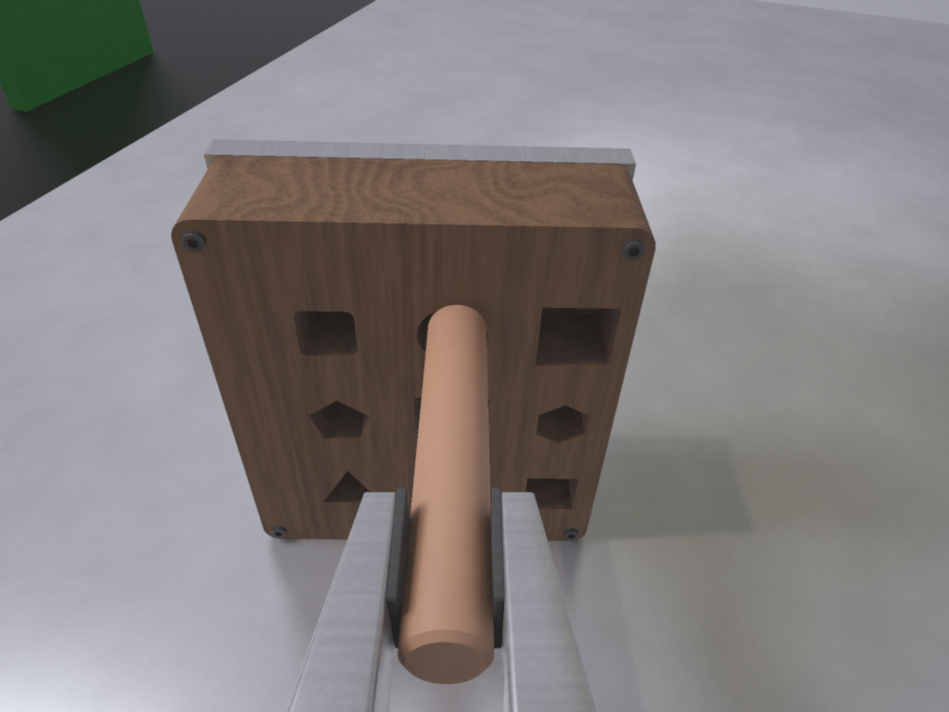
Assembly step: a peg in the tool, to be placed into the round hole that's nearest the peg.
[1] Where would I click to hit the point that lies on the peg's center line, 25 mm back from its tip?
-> (455, 388)
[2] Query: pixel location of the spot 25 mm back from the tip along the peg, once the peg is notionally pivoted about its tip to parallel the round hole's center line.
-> (456, 395)
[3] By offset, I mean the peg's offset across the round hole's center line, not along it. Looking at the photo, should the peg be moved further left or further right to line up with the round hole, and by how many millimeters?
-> Further left, 1 mm
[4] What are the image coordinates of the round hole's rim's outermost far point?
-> (451, 362)
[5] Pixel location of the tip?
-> (457, 326)
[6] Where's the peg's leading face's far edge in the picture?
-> (456, 345)
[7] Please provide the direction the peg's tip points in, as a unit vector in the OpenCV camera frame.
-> [0.00, -0.61, 0.79]
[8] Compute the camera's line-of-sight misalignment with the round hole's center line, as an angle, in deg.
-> 41
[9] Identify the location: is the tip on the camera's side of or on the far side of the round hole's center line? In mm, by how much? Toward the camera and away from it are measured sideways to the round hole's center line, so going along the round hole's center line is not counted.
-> 4 mm to the camera's side
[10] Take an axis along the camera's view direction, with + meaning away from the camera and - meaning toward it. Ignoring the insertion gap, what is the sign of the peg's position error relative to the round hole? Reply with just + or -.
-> -
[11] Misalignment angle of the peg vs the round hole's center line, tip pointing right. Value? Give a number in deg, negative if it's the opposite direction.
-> 1
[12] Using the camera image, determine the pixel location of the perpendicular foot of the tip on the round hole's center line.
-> (452, 338)
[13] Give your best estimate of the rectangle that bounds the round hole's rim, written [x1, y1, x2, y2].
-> [417, 308, 487, 362]
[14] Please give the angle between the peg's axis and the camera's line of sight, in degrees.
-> 35
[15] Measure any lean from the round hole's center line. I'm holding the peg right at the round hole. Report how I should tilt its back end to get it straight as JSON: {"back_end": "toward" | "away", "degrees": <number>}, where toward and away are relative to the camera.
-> {"back_end": "away", "degrees": 5}
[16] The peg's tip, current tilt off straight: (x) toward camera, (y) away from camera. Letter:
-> y
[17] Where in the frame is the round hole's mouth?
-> (452, 336)
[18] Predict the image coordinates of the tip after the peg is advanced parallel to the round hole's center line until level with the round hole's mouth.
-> (457, 324)
